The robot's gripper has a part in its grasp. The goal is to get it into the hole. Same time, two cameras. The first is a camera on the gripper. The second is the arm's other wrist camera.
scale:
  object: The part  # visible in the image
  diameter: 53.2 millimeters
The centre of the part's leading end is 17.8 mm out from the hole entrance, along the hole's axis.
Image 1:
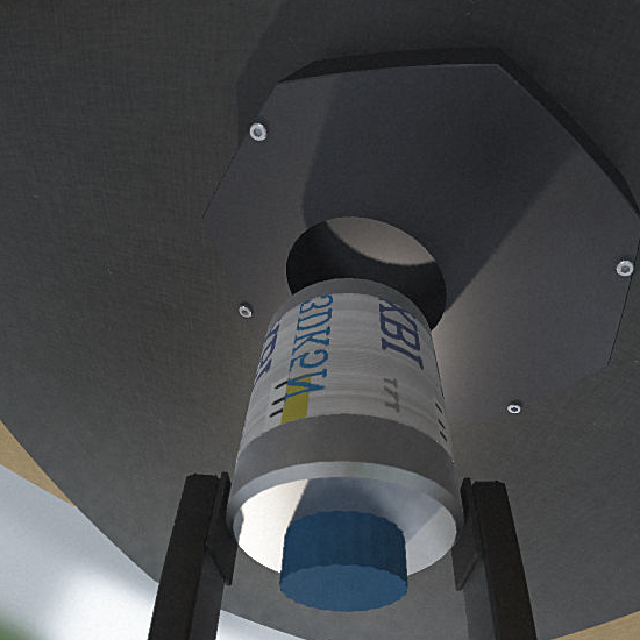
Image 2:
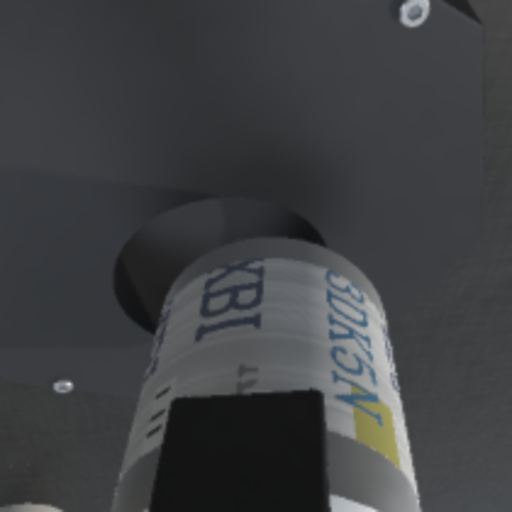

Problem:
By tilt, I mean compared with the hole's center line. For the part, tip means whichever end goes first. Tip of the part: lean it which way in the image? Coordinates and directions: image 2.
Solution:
Left

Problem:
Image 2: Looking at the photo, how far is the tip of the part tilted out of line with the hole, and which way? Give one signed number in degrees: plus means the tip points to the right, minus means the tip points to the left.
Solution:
9°

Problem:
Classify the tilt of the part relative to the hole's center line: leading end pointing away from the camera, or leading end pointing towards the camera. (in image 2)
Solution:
Away

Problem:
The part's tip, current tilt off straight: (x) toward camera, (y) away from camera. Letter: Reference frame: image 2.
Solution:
y

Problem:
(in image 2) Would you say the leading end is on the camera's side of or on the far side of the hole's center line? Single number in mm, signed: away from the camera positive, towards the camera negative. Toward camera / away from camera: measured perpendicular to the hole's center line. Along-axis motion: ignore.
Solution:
-0.2
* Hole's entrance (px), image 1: (363, 289)
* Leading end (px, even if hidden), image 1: (349, 347)
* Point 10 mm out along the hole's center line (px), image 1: (355, 308)
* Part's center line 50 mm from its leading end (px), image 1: (345, 474)
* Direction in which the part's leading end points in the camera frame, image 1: [0.00, -0.67, 0.75]
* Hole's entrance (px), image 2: (224, 282)
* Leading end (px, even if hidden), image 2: (273, 330)
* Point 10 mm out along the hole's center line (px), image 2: (229, 312)
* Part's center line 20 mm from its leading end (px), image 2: (271, 387)
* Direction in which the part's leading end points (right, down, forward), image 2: [0.00, -0.67, 0.75]
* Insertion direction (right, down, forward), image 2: [-0.17, -0.82, 0.55]
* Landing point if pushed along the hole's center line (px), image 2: (263, 275)
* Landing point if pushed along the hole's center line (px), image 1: (363, 311)
